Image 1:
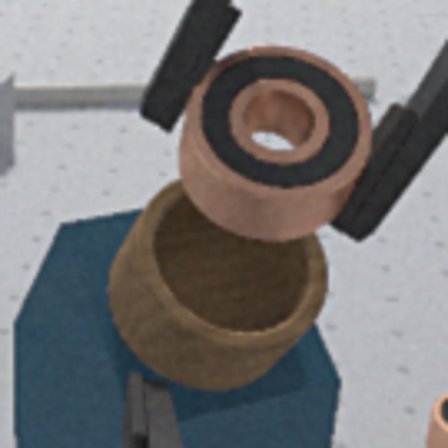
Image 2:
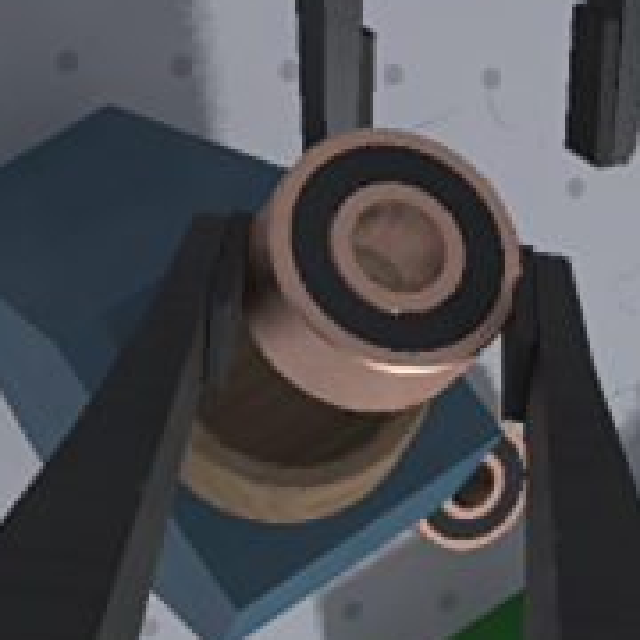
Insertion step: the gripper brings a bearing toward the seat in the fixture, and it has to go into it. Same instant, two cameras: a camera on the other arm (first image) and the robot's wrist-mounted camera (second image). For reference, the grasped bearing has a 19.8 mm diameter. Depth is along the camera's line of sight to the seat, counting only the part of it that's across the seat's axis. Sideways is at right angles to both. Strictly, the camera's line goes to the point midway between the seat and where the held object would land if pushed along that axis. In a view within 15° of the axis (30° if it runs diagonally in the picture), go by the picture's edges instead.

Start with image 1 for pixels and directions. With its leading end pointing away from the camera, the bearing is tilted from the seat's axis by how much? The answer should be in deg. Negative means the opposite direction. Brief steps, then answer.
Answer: If it were straight, the bearing would be seen about 39° from end-on
It's seen about 32° from end-on
Its back end leans 39 - 32 = 7° toward the camera, so its leading end points away from the camera
=> +7

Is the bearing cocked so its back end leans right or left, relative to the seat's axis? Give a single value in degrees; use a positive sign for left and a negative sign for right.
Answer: +9
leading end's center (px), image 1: x=265, y=161
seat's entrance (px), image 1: x=234, y=256
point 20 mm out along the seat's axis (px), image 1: x=297, y=174
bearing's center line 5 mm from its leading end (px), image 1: x=273, y=138
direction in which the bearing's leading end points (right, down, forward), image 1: [0.00, 0.48, 0.88]
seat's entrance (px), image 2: x=293, y=349
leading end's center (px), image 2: x=361, y=290
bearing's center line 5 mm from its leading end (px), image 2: x=382, y=265
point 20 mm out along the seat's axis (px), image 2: x=317, y=277
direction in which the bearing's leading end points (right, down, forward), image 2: [-0.32, 0.50, 0.80]
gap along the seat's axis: 19.2 mm
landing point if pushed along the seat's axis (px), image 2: x=333, y=358
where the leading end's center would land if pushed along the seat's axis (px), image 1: x=209, y=241

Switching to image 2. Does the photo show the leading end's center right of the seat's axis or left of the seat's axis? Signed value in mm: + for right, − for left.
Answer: +3.6

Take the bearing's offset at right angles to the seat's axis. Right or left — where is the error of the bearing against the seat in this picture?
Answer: Right
